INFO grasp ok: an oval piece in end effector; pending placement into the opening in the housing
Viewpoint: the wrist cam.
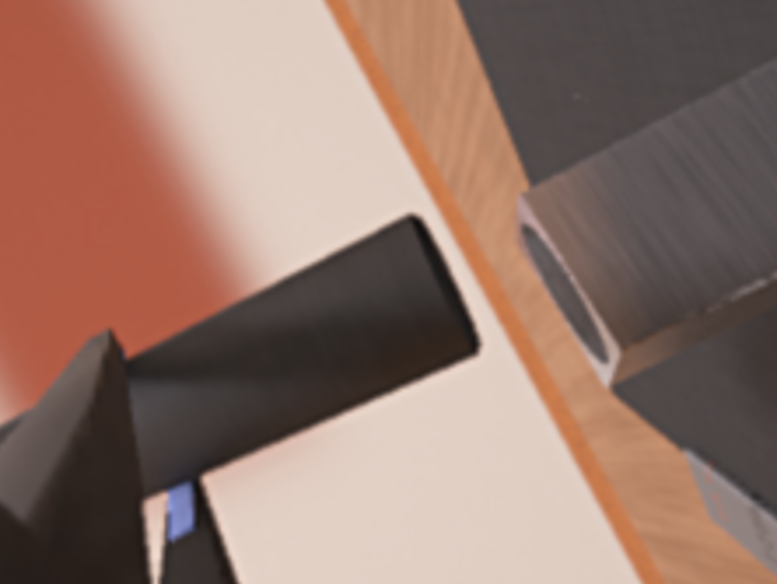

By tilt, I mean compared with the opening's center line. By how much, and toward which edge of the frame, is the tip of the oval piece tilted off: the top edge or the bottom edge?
2.3° toward the bottom edge
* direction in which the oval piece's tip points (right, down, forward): [0.83, -0.39, -0.40]
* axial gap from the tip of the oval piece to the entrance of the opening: 12.6 mm
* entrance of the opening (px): x=563, y=292
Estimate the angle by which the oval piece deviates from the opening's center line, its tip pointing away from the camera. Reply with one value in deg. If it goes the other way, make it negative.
-14.0
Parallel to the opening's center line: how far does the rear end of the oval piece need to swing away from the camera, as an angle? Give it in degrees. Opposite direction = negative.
-14.0
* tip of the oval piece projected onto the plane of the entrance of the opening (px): x=530, y=240
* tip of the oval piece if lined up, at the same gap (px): x=482, y=333
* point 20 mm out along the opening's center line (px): x=436, y=356
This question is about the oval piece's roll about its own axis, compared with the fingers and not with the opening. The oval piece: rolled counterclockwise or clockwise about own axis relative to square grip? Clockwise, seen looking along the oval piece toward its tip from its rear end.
counterclockwise
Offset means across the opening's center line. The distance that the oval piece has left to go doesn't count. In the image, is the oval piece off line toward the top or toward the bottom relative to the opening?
Toward the top
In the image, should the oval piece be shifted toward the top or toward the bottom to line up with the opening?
Toward the bottom
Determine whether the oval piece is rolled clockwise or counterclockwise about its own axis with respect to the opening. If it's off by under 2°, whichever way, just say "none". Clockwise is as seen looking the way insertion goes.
clockwise
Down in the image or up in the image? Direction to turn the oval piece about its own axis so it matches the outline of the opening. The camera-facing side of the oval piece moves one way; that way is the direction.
up
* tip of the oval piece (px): x=451, y=280
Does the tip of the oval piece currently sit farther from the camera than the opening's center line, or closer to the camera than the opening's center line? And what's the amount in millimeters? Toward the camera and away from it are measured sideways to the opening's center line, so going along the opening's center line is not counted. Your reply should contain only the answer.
farther, 3.3 mm
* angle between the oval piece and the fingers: 103.8°
